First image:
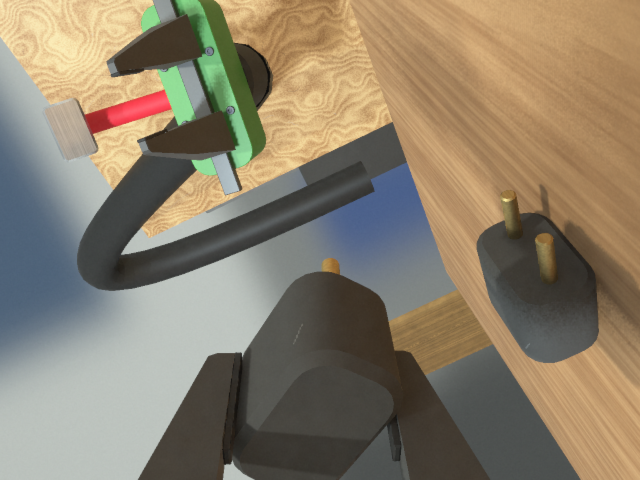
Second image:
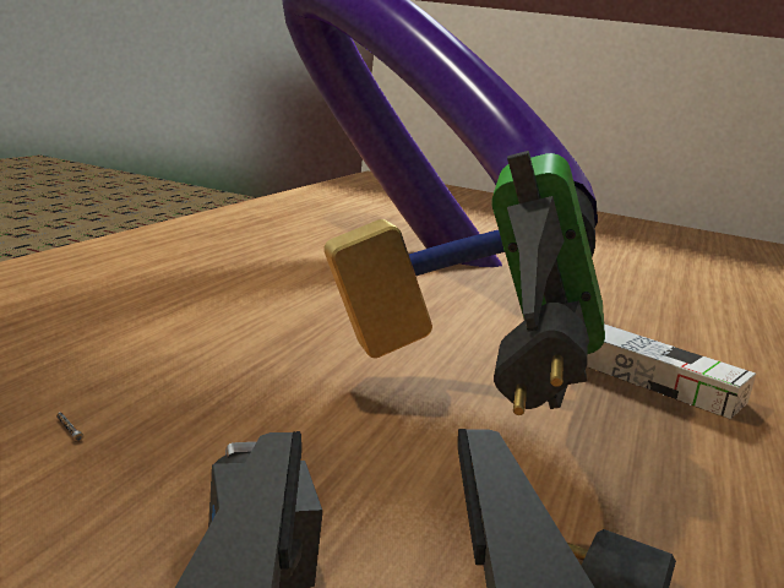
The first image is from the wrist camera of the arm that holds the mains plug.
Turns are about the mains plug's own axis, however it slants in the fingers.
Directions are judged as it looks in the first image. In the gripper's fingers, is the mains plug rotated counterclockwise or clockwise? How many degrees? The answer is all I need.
30° clockwise

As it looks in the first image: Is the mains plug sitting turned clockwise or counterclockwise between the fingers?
Clockwise

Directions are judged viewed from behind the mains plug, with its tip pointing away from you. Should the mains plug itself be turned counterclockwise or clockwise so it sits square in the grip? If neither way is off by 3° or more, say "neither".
Counterclockwise
